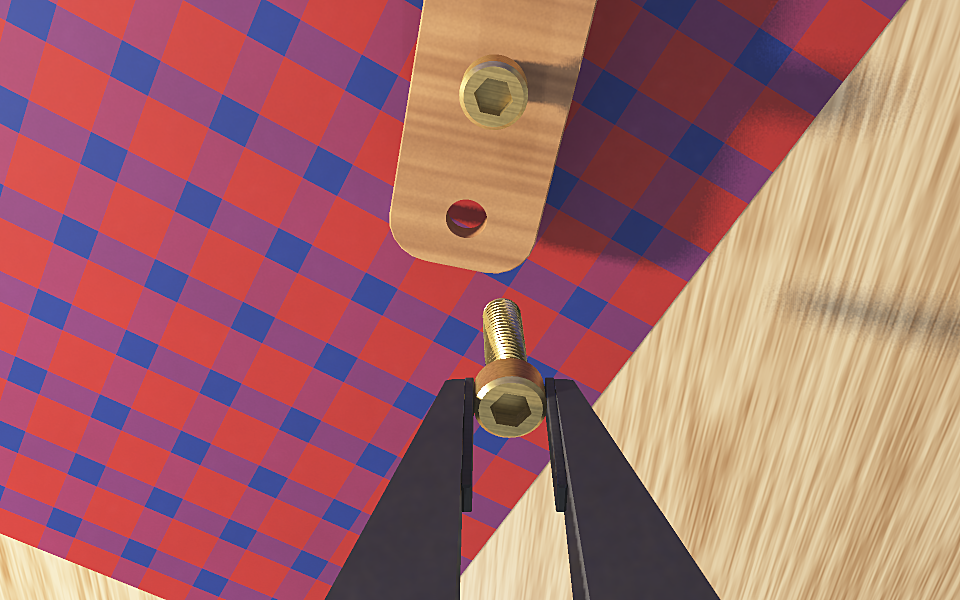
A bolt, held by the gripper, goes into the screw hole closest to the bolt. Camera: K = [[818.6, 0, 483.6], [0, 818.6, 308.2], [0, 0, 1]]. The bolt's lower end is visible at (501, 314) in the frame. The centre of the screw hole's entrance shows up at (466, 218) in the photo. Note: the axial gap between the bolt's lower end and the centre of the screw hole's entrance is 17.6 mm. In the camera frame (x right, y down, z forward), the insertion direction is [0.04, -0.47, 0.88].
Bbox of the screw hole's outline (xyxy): [445, 199, 486, 237]
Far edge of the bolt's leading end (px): (499, 330)
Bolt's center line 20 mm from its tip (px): (505, 353)
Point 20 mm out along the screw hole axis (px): (461, 249)
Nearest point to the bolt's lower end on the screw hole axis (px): (462, 245)
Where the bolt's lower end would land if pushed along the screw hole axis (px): (503, 283)
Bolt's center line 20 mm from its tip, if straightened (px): (499, 354)
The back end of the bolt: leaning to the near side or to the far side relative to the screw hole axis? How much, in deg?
2 degrees to the near side
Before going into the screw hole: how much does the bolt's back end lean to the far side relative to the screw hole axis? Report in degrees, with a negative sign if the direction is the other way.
-2
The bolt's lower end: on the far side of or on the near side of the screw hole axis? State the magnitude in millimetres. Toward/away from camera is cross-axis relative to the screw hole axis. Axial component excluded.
18 mm to the far side
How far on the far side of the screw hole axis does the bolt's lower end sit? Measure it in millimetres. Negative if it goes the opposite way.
18
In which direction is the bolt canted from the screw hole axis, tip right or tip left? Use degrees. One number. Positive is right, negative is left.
-4
